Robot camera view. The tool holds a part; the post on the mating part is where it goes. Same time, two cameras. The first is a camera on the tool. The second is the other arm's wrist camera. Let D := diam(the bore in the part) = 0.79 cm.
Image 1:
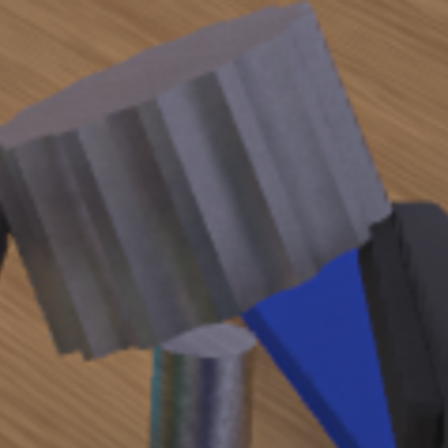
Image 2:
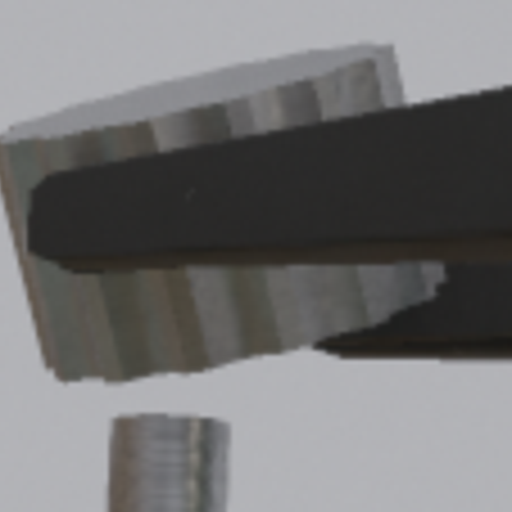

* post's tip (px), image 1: (205, 338)
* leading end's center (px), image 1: (225, 272)
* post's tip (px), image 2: (170, 422)
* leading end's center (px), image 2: (245, 323)
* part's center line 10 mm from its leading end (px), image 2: (208, 170)
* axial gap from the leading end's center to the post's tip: 6 mm
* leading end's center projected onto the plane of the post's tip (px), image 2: (241, 422)
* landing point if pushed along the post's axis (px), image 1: (220, 361)
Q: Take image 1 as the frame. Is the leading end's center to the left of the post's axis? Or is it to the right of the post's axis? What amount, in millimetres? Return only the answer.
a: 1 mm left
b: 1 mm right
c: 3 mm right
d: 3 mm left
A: b
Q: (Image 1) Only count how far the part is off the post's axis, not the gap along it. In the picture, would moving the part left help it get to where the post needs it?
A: Yes
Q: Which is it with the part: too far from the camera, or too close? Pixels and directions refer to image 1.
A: Too close to the camera, 4 mm.
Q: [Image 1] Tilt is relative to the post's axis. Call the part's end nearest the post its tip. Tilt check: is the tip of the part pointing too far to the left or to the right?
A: right
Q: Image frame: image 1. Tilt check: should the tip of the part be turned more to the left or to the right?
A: left
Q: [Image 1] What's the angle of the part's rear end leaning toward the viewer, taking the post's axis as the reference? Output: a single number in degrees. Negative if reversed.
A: -3.7
